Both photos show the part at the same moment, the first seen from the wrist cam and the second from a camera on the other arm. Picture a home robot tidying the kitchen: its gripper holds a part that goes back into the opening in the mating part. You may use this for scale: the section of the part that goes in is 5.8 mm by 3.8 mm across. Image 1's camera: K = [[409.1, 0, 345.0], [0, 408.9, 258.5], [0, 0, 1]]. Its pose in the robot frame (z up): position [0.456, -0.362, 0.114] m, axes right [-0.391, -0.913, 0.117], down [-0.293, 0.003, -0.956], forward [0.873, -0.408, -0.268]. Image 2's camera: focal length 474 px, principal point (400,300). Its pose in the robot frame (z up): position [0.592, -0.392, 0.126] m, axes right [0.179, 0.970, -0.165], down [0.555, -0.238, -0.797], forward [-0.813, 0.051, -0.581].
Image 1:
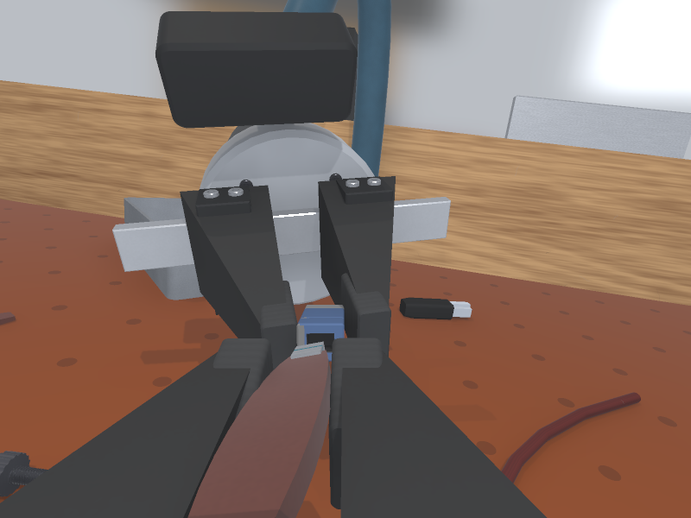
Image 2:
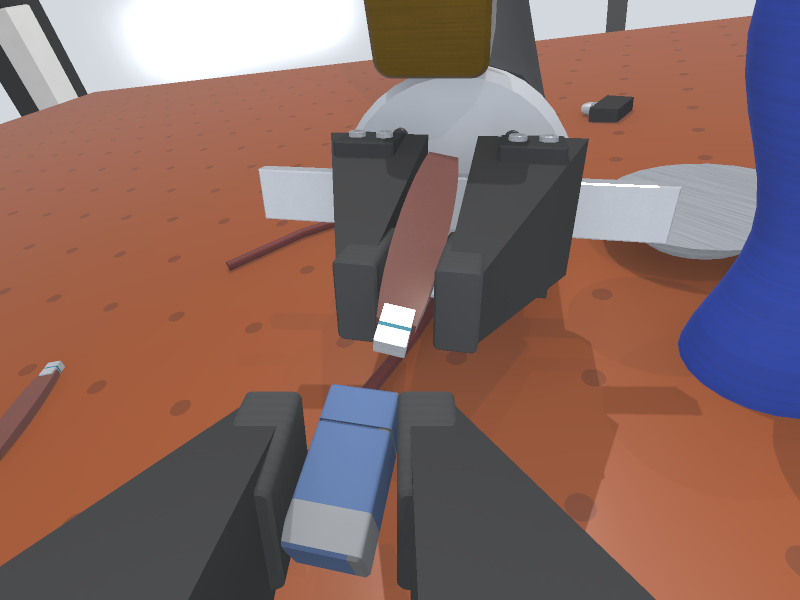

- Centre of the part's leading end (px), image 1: (311,352)
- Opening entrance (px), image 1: (320,343)
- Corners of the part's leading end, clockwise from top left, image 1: (296,346), (323,341), (326,358), (300,363)
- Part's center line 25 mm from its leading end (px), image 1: (293,394)
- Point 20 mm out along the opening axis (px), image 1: (314,373)
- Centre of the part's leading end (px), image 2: (388,349)
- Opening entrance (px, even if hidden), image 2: (368,401)
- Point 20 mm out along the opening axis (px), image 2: (394,309)
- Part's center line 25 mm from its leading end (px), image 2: (417,248)
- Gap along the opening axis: 10.1 mm
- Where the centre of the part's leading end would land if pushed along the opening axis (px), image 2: (375,399)
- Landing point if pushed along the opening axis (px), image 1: (315,339)

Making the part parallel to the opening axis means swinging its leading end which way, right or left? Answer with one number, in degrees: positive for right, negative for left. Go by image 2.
+1

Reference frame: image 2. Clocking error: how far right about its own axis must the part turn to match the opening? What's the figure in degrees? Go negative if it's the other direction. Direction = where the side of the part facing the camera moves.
-10

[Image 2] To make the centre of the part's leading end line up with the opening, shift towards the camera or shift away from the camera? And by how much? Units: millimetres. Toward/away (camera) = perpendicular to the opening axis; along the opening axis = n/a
1.2 mm away

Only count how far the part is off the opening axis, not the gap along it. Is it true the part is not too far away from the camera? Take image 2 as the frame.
Yes

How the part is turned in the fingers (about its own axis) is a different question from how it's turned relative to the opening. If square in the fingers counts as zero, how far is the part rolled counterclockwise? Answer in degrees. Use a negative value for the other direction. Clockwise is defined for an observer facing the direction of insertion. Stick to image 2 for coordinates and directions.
+10

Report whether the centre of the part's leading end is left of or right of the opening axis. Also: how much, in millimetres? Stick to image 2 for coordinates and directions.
1.0 mm right

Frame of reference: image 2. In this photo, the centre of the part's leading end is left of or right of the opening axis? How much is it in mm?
1.0 mm right

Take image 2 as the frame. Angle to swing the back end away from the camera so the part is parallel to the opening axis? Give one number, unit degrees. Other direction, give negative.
+3

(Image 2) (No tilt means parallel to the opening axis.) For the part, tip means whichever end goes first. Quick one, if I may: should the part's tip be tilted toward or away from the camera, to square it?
Toward

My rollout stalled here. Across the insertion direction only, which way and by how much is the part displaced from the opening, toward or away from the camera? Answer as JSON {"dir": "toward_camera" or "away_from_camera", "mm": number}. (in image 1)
{"dir": "toward_camera", "mm": 0.6}
